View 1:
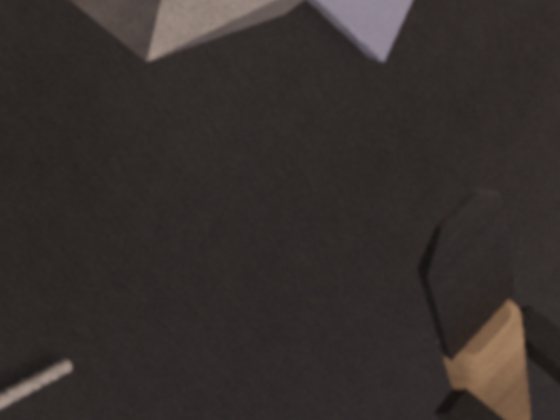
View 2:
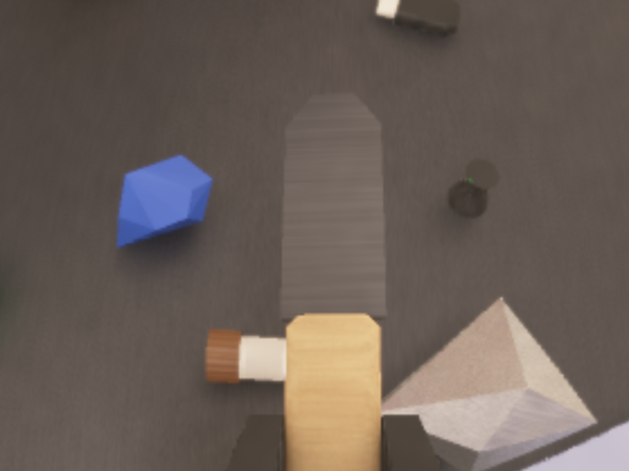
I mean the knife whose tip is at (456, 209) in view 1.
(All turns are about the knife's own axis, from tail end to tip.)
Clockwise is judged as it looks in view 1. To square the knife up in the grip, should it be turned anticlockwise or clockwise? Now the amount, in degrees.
anticlockwise, 5 degrees

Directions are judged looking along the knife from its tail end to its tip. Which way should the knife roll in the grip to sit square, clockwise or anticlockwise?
clockwise

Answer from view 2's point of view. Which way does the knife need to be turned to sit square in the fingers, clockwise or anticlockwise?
clockwise

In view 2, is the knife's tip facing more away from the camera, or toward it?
away
